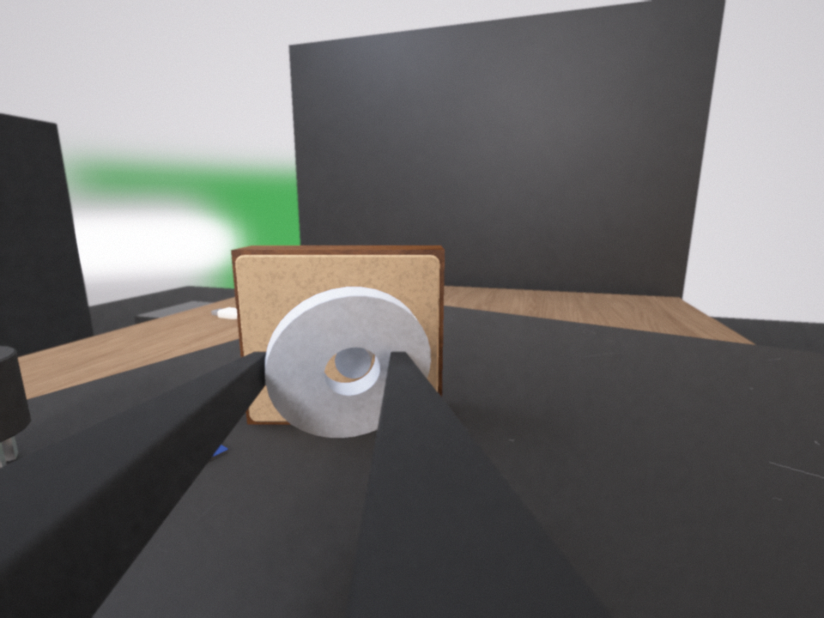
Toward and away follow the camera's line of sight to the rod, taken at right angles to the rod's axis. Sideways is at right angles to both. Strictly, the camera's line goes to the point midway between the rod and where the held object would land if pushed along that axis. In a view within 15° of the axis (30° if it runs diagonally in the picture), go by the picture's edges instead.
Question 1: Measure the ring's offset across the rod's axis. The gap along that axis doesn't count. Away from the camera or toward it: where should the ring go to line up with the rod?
Away from it
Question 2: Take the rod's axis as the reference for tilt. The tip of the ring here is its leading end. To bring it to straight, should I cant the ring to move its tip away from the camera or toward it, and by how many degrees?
Tip away from the camera, 5°
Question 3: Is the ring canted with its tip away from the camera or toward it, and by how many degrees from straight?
Tip toward the camera, 5°
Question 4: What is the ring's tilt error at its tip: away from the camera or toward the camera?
The tip is off by 5° toward the camera.
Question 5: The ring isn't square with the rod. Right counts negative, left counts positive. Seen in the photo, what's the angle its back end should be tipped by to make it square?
20°
